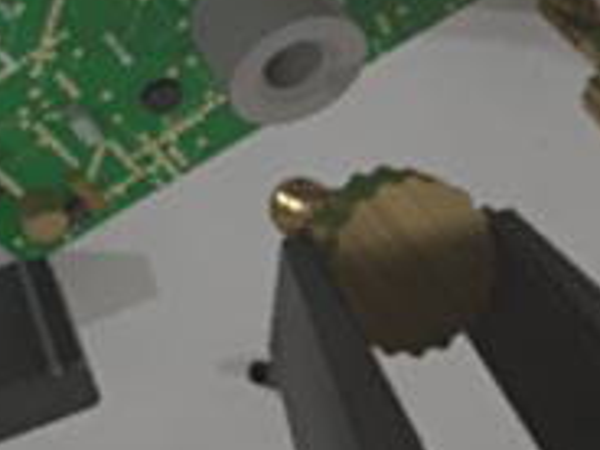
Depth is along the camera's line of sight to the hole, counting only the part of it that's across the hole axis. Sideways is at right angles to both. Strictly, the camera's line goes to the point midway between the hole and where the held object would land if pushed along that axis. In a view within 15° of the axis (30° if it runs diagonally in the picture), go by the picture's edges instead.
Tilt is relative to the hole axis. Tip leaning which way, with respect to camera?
Away from the camera.
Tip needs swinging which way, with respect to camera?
Toward the camera.
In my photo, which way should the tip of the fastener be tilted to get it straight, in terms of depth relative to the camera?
Toward the camera
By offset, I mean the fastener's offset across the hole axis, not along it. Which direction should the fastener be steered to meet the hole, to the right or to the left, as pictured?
It should be steered to the right.
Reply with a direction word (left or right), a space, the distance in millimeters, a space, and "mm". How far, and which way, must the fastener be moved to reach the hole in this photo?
right 10 mm
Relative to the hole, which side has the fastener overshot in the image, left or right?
Left
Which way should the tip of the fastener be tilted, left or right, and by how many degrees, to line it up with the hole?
Right, 17 degrees
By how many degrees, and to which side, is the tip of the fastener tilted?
17° to the left
